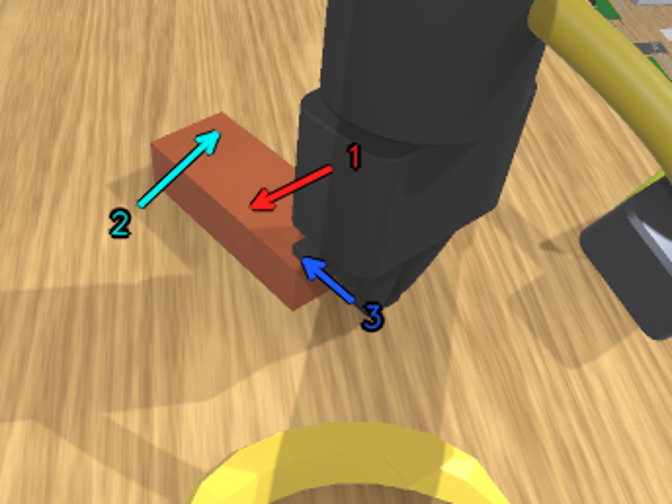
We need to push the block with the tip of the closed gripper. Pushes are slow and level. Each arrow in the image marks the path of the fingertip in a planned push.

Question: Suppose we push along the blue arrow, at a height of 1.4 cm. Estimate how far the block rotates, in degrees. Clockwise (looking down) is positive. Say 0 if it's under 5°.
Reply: 0
